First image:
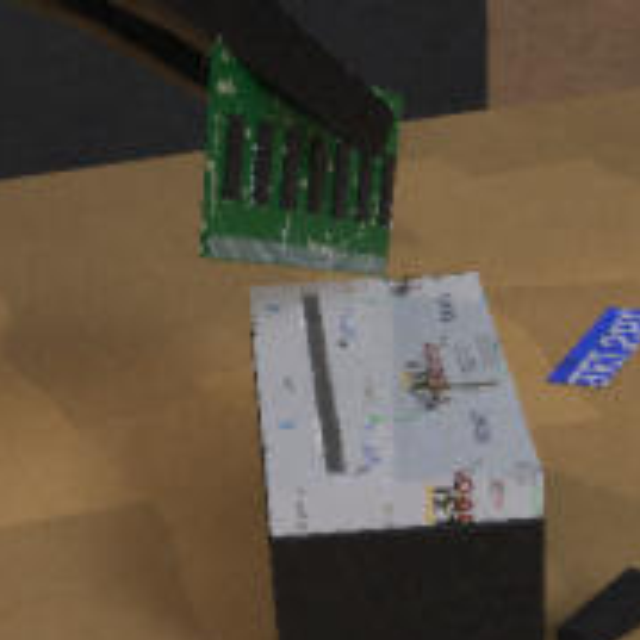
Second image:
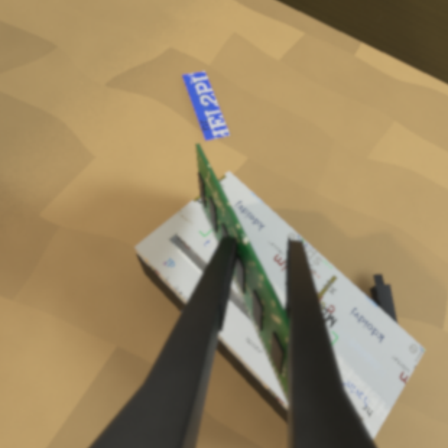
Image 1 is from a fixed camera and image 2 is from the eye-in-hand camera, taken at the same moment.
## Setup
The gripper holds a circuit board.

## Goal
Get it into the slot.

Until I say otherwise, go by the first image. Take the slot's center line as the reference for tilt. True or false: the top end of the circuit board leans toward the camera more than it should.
False
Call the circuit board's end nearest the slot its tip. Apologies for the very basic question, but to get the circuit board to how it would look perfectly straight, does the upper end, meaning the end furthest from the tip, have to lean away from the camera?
No
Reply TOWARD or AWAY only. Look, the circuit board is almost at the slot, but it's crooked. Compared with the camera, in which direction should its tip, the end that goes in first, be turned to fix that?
AWAY
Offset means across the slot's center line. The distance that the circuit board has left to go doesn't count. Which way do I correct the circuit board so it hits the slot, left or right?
right
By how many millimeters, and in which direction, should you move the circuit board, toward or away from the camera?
7.9 mm toward the camera
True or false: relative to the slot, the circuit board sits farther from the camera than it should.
True
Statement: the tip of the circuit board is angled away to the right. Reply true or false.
false
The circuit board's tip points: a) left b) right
a
